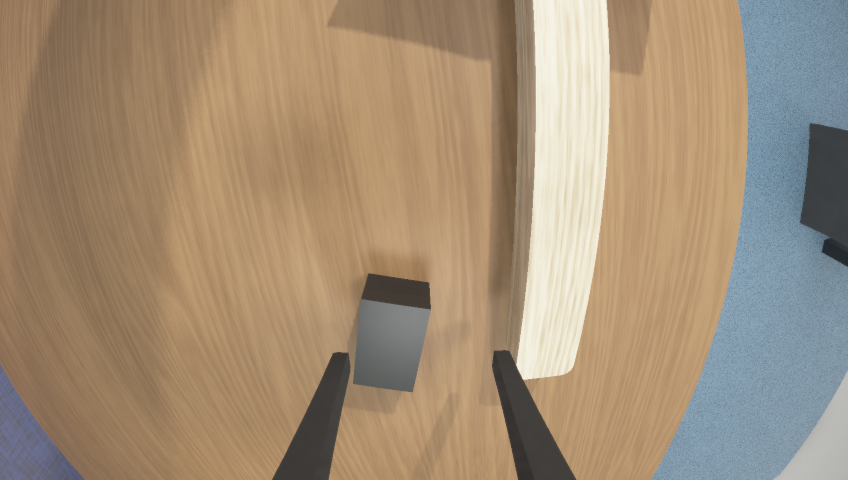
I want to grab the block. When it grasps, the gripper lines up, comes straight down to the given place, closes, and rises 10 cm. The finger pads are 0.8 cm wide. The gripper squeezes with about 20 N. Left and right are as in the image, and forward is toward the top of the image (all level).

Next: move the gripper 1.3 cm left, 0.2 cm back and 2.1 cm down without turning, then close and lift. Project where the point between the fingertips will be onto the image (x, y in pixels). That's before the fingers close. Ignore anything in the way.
(388, 332)

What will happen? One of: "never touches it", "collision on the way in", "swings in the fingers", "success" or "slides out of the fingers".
success

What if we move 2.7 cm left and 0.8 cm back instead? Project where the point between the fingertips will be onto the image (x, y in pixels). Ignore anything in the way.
(345, 375)

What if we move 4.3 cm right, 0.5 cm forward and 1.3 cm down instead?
(534, 324)

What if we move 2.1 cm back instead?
(421, 402)

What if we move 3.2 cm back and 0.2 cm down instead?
(421, 415)
